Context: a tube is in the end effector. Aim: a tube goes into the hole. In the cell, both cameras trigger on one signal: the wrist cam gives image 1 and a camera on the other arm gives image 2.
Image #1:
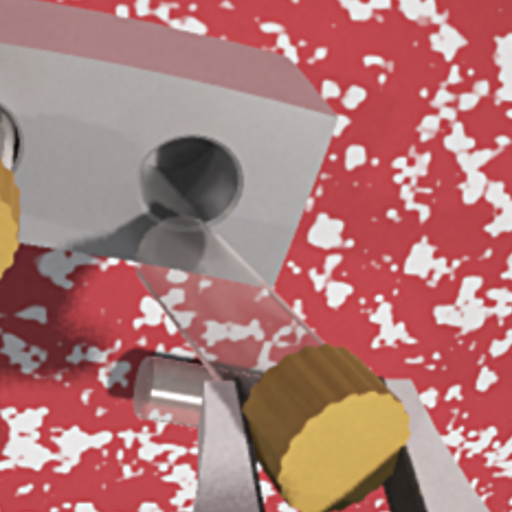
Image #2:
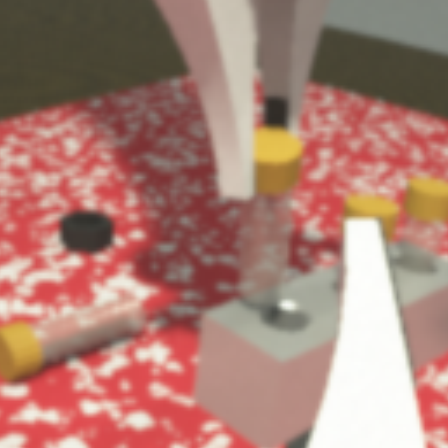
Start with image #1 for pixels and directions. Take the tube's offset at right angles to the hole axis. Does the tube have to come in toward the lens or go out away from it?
in
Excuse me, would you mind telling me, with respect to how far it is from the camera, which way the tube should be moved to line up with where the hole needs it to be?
Nearer the camera
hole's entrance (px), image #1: (189, 184)
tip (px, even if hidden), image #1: (174, 254)
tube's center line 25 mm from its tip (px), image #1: (228, 315)
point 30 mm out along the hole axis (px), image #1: (214, 264)
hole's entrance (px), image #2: (285, 317)
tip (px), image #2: (261, 291)
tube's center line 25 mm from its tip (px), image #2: (264, 239)
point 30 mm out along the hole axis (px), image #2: (297, 242)
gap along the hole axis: 4.5 mm
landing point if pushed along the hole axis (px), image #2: (259, 302)
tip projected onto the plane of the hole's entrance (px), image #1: (171, 242)
